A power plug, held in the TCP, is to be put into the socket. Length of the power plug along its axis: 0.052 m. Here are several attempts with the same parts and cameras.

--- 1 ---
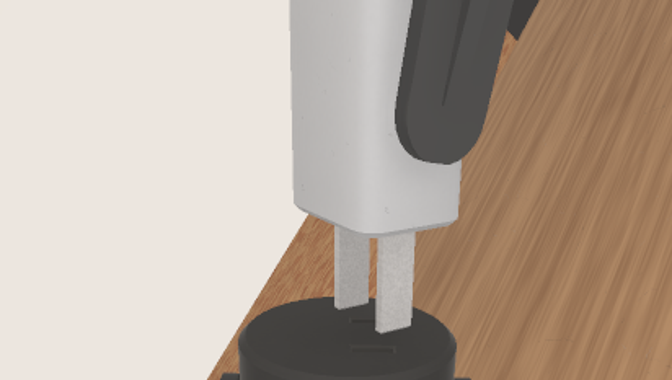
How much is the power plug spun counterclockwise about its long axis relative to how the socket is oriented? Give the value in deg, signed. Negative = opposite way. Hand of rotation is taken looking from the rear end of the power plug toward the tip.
33
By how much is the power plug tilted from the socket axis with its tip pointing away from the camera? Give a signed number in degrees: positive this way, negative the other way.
0
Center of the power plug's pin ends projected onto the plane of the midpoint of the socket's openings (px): [371, 333]

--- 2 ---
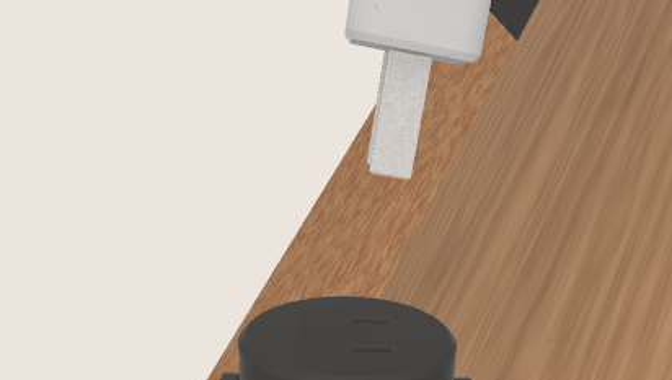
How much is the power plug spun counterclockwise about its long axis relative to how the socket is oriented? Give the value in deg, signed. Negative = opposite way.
0
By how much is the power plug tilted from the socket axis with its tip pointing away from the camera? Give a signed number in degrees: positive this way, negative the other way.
-7
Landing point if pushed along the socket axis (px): [381, 336]

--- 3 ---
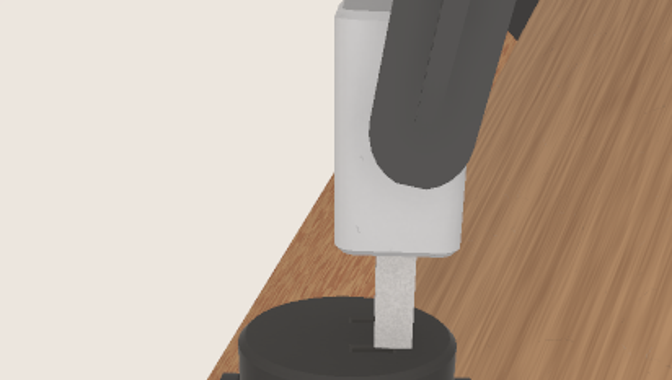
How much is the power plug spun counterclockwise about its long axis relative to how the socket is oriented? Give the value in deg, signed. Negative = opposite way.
-2
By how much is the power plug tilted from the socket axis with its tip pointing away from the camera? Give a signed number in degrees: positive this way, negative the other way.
3
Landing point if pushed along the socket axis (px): [392, 334]
